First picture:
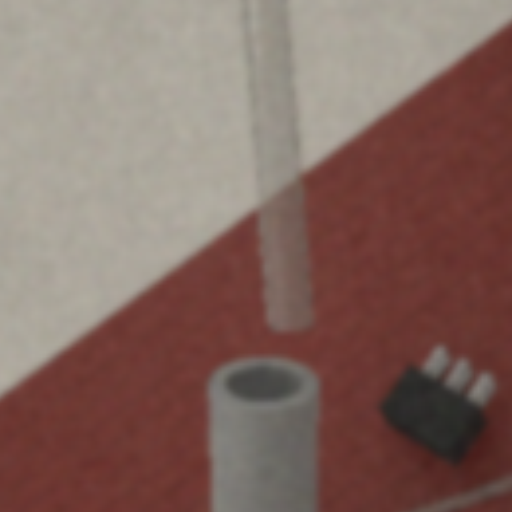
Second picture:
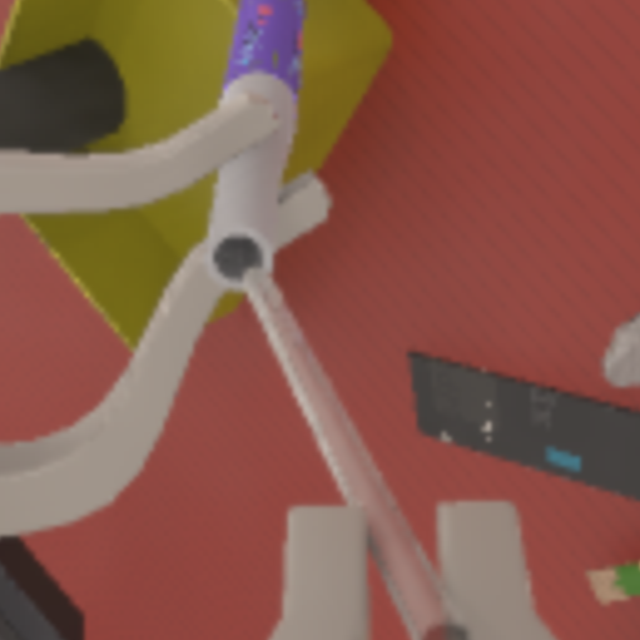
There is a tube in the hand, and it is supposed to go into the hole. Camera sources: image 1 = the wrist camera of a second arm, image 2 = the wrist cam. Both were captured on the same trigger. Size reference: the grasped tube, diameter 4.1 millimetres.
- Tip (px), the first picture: [291, 325]
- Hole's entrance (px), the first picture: [263, 383]
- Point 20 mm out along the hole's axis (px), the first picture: [261, 180]
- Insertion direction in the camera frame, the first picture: [0.02, 0.86, 0.51]
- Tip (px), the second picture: [257, 280]
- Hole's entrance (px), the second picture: [238, 258]
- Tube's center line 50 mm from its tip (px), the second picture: [304, 373]
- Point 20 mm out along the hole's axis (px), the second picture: [231, 314]
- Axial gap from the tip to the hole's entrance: 5 mm
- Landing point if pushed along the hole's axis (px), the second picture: [258, 266]
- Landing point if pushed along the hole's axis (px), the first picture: [291, 373]
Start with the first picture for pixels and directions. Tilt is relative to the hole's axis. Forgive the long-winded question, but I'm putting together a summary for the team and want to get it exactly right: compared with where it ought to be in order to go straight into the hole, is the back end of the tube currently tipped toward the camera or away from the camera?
Away
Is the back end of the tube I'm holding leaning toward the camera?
No.
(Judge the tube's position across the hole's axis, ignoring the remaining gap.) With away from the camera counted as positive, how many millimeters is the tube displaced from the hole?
2 mm
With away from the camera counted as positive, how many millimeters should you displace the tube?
-2 mm
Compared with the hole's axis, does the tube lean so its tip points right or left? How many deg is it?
Right, 5°
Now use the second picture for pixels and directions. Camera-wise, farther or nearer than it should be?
Farther
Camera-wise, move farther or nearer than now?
Nearer
